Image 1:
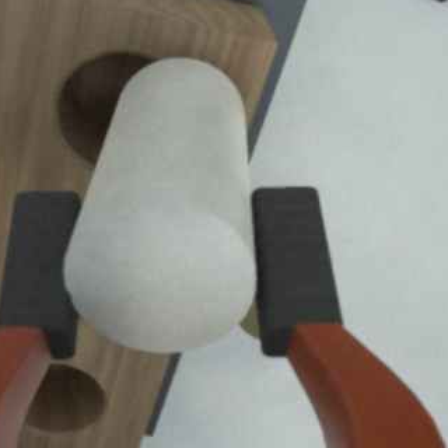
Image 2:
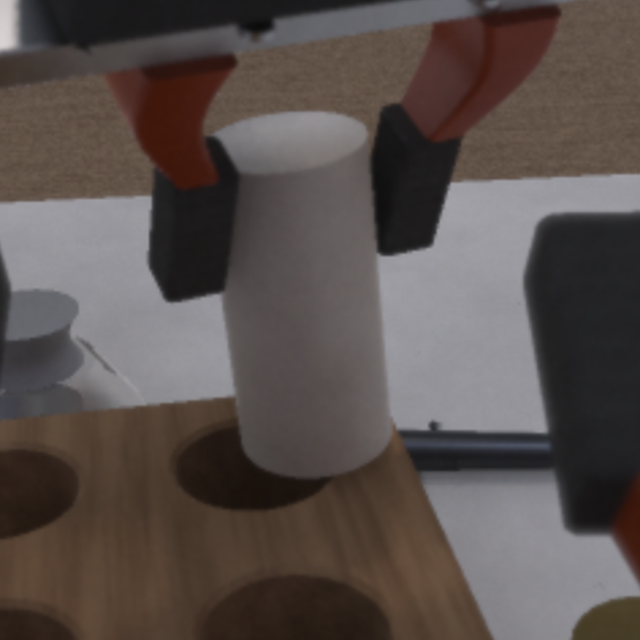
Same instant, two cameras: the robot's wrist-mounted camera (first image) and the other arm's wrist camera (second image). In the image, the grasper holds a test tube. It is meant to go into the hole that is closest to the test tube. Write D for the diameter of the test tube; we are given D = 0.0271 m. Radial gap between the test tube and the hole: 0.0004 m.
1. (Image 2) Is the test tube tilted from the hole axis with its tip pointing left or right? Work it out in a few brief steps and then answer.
Tip at (316, 437)
50 mm back along its center line: (287, 181)
If it were straight, that would be at (310, 176)
The difference has a component of 23.4 px left
At about 6.11 px/mm, that's 23.4 / 6.11 = 3.8 mm
Its tail end leans asin(3.8 / 50) = 4° that way, so its tip points right
Answer: right

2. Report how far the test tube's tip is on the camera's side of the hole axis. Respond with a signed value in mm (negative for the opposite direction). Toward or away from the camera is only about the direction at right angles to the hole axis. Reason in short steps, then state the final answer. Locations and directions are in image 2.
Image 2: tip at (316, 437), hole at (253, 460)
Image 1: tip at (180, 118), hole at (121, 117)
Let g be the gap along the axis, d the offset away from image 2's camera, and s the offset to the right in image 2
s ≈ 11.5 mm
In image 2 it looks 3.7 mm out along the axis: 0.84 g + 0.55 d - 0.02 s = 3.7
In image 1 it looks -1.4 mm out along the axis: 0.4 g - 0.89 d + 0.23 s = -1.4
Solving: g = 1.3 mm, d = 5.1 mm
Answer: -5.1

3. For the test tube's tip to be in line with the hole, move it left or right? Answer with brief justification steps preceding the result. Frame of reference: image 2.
Tip at (316, 437), hole at (253, 460)
Gap along the axis ≈ 1.3 mm
Pushed straight in, it lands at (316, 443)
Its miss has a component of 64.3 px right
Scale that way ≈ 5.58 px/mm
Offset = 64.3 / 5.58 = 11.5 mm
Answer: left

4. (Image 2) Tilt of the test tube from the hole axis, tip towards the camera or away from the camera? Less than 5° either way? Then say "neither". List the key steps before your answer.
Tip at (316, 437)
50 mm back along its center line: (287, 181)
If it were straight, that would be at (310, 176)
The difference has a component of 3.1 px towards the camera
At about 2.17 px/mm, that's 3.1 / 2.17 = 1.4 mm
Its tail end leans asin(1.4 / 50) = 2° that way, so its tip points away from the camera
Answer: neither

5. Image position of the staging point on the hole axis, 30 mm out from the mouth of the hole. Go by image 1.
(113, 185)

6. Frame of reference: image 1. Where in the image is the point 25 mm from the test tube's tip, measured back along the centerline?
(172, 173)

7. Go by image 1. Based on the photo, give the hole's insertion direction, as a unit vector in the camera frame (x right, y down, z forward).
[0.02, -0.52, 0.85]

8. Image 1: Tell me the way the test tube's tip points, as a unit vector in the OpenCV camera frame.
[0.10, -0.52, 0.85]

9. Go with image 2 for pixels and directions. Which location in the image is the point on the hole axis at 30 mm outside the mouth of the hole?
(246, 309)

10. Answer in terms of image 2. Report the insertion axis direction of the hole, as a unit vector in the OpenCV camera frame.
[0.05, 0.91, 0.41]

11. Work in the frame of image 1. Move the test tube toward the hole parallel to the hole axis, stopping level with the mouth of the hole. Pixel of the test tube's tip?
(180, 115)

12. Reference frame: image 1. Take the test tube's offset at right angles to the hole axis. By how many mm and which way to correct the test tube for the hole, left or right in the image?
12.6 mm left

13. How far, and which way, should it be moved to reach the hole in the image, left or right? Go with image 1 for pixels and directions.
12.6 mm left
